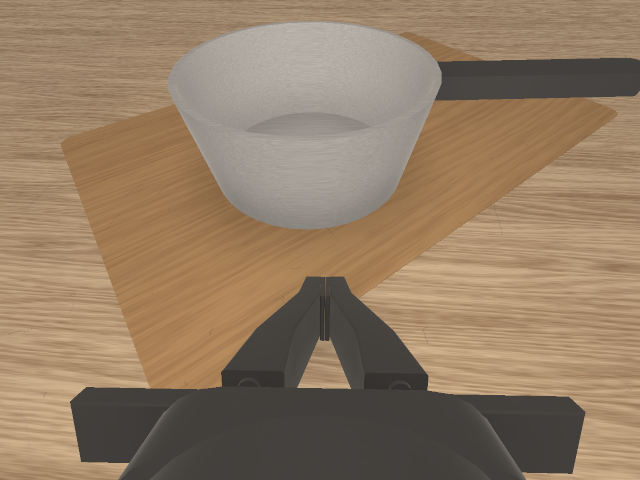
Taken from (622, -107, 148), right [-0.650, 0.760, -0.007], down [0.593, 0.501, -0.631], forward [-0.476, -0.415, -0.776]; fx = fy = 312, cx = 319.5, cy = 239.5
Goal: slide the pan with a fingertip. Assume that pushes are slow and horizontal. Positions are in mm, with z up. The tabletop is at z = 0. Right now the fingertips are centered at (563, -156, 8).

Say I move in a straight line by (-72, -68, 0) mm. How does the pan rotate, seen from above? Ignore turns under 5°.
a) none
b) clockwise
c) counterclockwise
a

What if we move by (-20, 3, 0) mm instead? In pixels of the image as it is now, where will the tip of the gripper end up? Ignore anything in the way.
(354, 274)

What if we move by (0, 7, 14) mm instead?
(337, 290)

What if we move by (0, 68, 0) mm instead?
(452, 392)

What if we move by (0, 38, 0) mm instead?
(390, 345)
